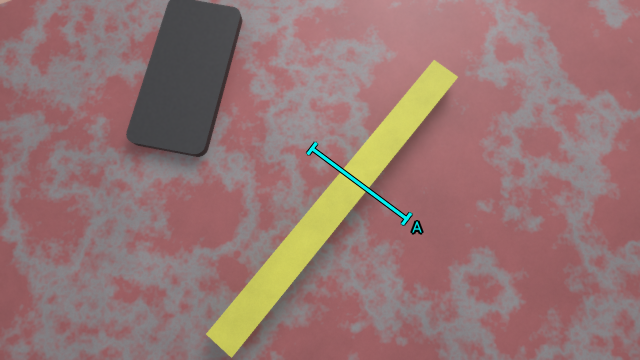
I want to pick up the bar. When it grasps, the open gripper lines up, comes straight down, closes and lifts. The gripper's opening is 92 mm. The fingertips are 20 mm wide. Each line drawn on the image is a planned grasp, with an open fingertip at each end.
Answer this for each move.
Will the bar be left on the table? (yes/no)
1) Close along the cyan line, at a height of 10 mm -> no
